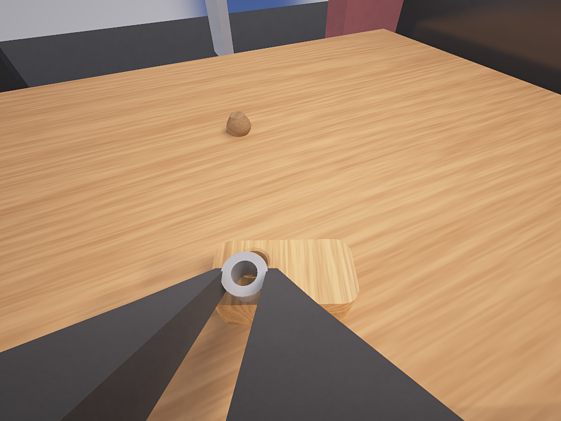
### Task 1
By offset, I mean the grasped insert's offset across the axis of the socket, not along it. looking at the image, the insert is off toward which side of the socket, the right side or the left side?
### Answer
the left side
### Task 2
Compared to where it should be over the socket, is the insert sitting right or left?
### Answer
left
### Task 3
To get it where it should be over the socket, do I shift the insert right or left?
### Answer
right
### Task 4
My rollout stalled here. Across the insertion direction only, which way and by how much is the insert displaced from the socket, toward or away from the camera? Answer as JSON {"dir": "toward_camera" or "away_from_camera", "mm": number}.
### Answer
{"dir": "toward_camera", "mm": 14.4}
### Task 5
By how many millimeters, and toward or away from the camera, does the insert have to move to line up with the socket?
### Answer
14.4 mm away from the camera.
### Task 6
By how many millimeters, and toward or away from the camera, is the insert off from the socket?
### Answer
14.4 mm toward the camera.
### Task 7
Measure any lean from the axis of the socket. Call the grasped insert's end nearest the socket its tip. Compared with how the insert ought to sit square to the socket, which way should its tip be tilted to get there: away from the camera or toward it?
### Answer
Toward it
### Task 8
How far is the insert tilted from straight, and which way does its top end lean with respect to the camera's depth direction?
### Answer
7 degrees, top end toward the camera
